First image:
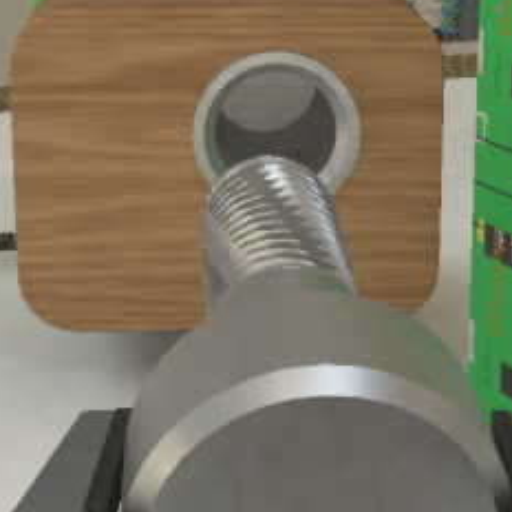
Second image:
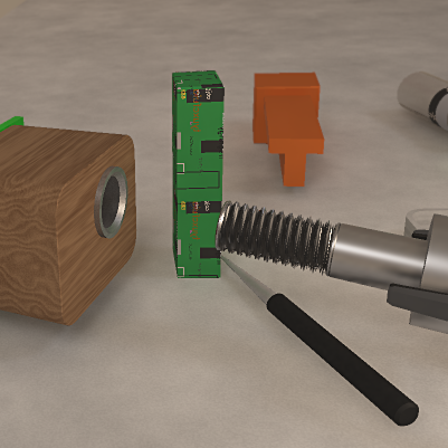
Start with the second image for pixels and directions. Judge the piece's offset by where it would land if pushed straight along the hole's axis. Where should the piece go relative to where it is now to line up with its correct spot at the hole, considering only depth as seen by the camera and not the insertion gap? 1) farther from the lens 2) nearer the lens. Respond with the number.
1
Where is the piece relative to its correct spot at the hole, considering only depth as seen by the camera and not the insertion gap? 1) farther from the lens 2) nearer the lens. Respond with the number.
2
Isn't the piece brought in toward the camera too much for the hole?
Yes
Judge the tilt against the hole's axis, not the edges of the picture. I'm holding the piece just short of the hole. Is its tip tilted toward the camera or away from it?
Toward the camera.
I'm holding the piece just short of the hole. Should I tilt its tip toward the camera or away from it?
Away from the camera.
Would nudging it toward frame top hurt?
No
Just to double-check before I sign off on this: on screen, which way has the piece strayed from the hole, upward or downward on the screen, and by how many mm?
Downward, 2.7 mm
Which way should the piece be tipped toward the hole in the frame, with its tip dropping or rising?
dropping
